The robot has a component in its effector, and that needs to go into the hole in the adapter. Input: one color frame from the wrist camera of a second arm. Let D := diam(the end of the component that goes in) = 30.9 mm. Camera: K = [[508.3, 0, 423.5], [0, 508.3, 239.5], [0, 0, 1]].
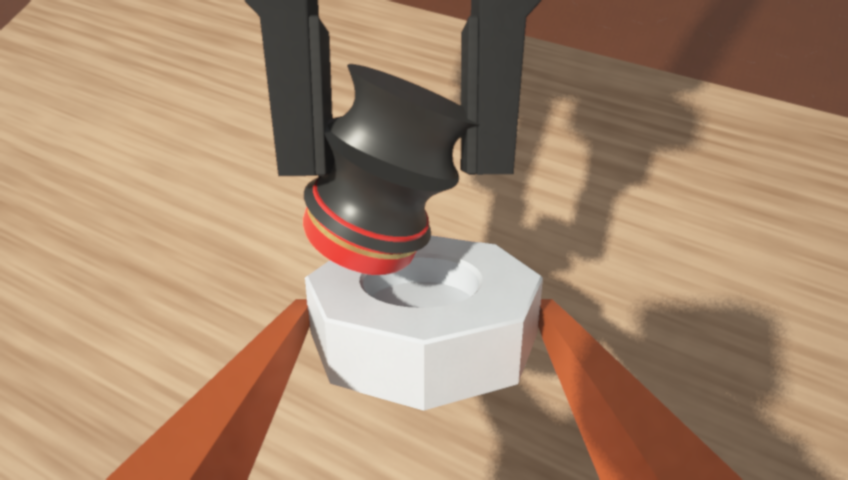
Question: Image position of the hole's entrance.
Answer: (421, 277)
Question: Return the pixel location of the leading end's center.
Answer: (358, 238)
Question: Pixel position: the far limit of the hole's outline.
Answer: (417, 254)
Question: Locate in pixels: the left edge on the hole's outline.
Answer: (362, 279)
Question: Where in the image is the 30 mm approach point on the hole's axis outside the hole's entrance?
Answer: (420, 169)
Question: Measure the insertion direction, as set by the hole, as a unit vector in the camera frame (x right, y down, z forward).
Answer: [0.00, 0.93, 0.37]
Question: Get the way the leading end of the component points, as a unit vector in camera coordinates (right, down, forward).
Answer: [-0.38, 0.78, 0.49]
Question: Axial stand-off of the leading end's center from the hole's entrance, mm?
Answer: 10.9 mm
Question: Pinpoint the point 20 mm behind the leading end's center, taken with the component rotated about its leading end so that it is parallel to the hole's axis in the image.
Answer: (354, 165)
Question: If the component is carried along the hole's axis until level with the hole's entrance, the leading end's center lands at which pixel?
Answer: (360, 275)
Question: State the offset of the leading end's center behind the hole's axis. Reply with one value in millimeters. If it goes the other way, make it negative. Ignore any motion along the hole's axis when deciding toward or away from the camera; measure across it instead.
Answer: 2.3
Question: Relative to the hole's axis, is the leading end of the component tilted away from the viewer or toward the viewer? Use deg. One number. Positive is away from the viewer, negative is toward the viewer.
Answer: 12
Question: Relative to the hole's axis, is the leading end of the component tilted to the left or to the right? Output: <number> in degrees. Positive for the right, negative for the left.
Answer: -22
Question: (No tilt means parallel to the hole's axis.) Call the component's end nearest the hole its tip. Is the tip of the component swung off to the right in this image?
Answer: No.
